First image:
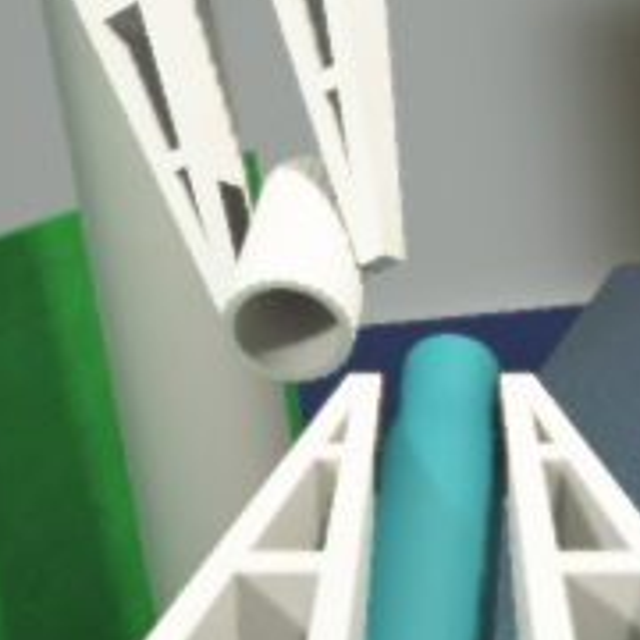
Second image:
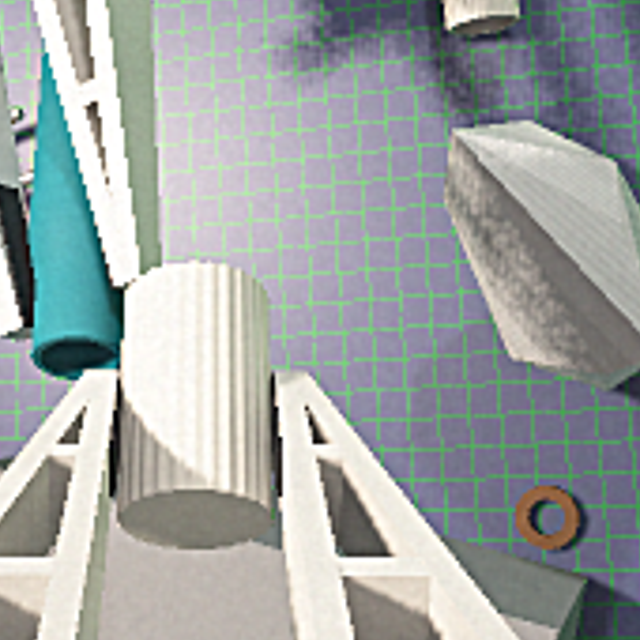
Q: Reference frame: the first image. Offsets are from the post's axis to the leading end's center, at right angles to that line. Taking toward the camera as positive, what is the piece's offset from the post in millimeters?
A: 1.4 mm

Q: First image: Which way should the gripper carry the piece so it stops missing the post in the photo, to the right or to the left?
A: It should carry it to the right.

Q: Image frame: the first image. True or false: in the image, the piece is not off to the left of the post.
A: False
